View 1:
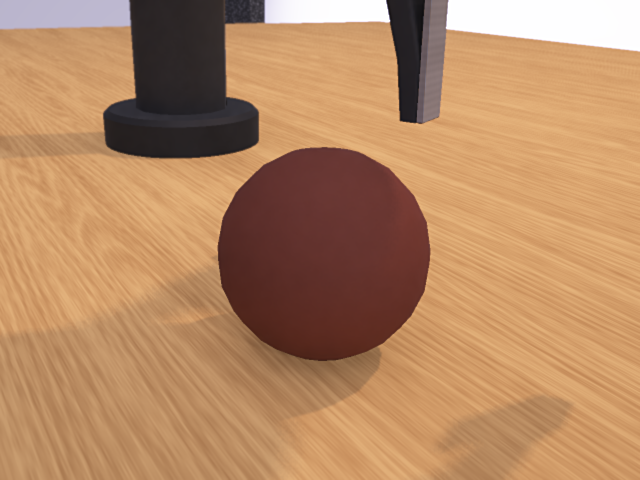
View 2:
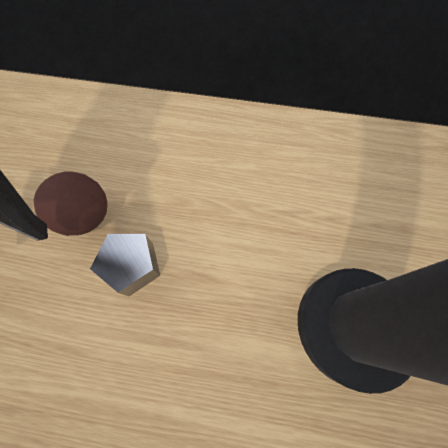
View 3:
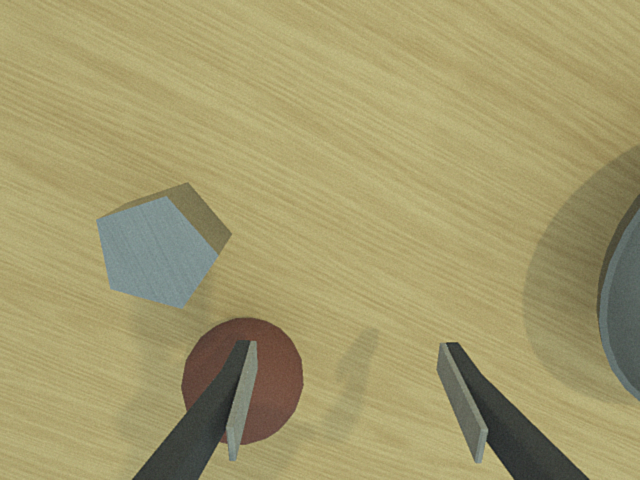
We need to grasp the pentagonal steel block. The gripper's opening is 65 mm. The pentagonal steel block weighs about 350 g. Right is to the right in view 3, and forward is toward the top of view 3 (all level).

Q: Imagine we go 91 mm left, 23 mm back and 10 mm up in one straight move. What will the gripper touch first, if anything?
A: Nothing
